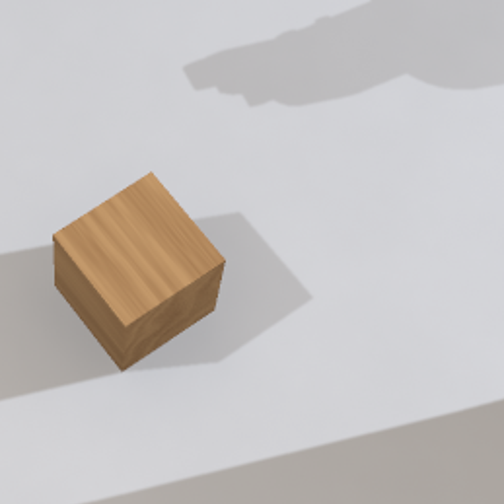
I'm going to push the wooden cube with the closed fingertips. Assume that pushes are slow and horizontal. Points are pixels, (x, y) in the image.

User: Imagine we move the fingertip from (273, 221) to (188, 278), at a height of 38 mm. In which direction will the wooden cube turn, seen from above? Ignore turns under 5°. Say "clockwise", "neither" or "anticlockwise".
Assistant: clockwise
